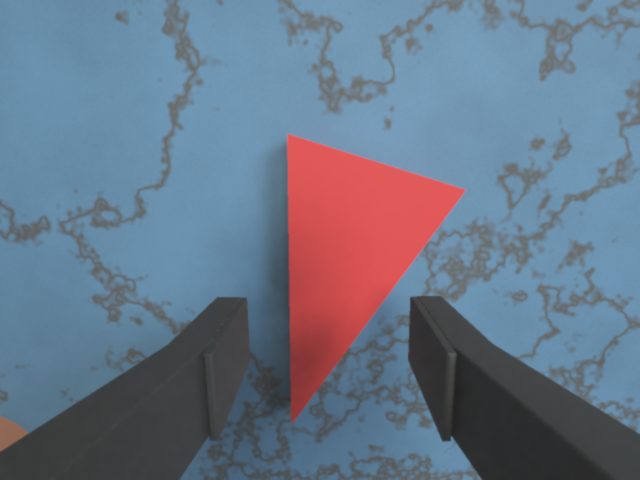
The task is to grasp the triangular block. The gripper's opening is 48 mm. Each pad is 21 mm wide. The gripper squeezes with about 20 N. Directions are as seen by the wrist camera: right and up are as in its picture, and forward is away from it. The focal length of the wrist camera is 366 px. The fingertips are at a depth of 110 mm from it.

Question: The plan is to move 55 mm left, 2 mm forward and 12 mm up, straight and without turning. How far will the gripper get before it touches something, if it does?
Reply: All the way

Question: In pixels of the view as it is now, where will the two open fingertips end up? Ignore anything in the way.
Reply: [71, 287] and [226, 286]

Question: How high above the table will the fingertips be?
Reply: 47 mm

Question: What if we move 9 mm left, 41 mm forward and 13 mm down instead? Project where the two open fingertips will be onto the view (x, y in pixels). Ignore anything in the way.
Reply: [247, 336] and [363, 336]

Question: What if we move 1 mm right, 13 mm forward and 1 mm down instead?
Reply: [260, 321] and [403, 320]

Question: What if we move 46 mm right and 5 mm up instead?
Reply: [399, 312] and [560, 312]

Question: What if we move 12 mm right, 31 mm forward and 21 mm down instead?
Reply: [294, 363] and [419, 363]

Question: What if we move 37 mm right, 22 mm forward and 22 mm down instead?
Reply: [363, 375] and [497, 375]

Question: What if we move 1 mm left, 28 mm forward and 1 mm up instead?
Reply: [259, 309] and [386, 309]
